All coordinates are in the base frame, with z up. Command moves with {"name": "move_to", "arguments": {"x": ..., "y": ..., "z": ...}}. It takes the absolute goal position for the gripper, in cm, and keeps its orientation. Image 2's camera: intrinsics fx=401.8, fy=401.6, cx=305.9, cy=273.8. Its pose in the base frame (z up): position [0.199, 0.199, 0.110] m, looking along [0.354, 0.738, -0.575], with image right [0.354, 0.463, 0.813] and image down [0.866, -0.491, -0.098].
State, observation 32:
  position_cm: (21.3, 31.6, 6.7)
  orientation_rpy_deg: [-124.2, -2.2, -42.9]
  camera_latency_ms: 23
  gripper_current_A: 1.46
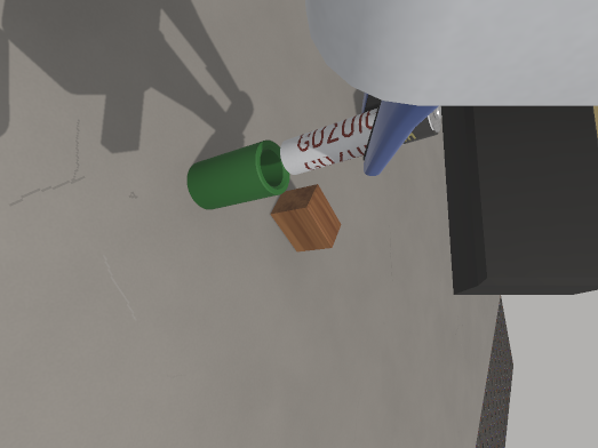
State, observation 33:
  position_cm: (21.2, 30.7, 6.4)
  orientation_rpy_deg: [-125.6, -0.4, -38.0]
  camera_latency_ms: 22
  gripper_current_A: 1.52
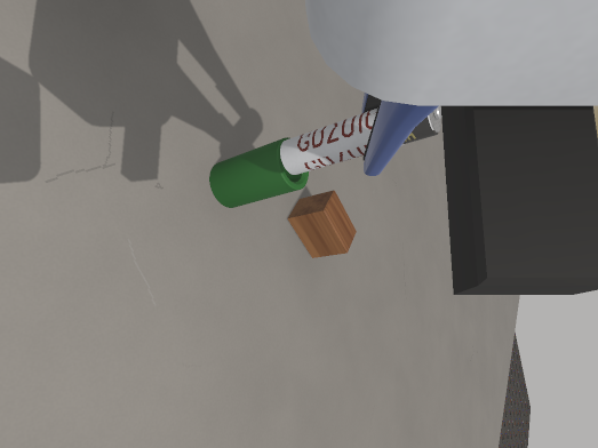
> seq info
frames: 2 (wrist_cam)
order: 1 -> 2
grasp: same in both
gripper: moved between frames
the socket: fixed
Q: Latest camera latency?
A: 22 ms

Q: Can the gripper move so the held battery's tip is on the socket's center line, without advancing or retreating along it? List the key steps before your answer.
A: Now at (21.2, 30.7, 6.4)
Move by (0.3, 1.1, 0.0)
x: 21.2 + 0.3 = 21.5
y: 30.7 + 1.1 = 31.8
z: 6.4 + 0.0 = 6.4
Final answer: {"name": "move_to", "arguments": {"x": 21.5, "y": 31.8, "z": 6.4}}
